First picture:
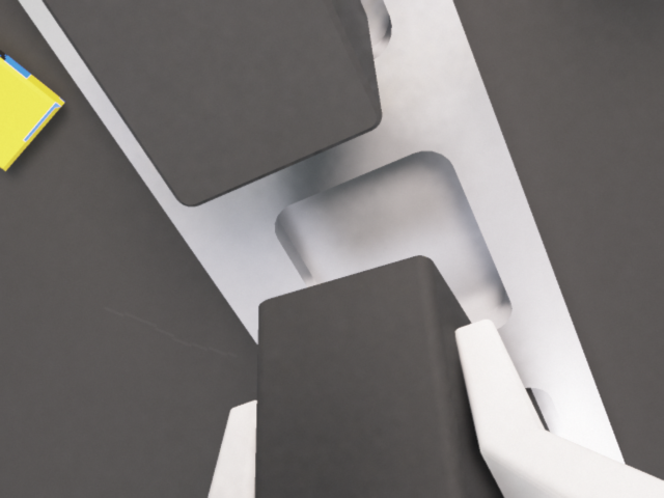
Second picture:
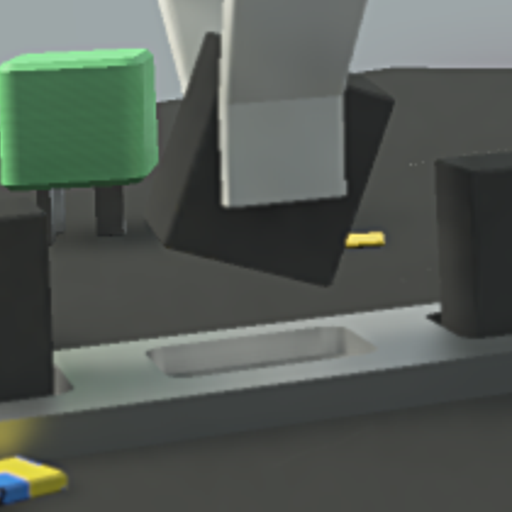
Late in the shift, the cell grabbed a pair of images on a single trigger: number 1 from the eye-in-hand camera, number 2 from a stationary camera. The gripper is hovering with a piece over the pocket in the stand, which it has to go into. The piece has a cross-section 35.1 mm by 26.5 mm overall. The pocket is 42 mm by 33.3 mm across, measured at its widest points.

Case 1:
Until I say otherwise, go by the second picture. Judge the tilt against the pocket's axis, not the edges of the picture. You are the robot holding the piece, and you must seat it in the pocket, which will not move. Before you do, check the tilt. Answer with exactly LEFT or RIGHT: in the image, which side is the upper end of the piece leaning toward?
RIGHT

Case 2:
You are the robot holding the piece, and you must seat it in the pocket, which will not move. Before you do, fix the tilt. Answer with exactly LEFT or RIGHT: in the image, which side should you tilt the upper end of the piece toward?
LEFT

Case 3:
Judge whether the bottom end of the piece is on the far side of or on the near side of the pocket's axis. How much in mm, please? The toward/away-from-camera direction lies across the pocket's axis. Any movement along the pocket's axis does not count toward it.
Near side, 3.2 mm

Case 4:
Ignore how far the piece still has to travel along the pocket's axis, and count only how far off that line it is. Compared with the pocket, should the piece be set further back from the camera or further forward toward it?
Further back
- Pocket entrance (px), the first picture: (397, 271)
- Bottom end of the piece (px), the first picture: (383, 330)
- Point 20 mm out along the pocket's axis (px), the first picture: (407, 342)
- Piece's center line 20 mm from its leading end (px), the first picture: (395, 455)
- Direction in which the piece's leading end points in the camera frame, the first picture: [-0.04, -0.81, 0.59]
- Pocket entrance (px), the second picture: (260, 350)
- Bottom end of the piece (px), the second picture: (235, 252)
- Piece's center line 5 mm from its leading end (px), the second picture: (243, 228)
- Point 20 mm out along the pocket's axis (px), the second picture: (256, 252)
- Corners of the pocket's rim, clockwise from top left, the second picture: (140, 349), (340, 324), (384, 351), (171, 380)
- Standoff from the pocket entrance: 20.9 mm
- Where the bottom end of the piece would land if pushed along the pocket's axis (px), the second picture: (240, 355)
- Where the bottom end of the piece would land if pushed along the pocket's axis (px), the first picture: (376, 256)
